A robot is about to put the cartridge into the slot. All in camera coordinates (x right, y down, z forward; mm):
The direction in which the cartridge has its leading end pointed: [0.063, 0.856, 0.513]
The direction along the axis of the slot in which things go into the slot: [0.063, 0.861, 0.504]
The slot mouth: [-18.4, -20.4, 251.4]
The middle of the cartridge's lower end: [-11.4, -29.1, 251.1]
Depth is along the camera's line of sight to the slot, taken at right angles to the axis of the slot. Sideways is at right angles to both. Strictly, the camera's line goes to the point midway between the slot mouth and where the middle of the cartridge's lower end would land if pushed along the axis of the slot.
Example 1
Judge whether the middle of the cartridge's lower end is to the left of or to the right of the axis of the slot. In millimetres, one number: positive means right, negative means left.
+7.8
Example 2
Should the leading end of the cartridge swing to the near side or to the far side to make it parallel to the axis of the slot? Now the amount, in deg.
near side, 0.6 degrees
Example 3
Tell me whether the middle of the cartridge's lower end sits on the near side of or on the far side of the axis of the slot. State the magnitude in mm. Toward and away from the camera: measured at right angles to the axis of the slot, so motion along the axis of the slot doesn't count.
far side, 3.4 mm
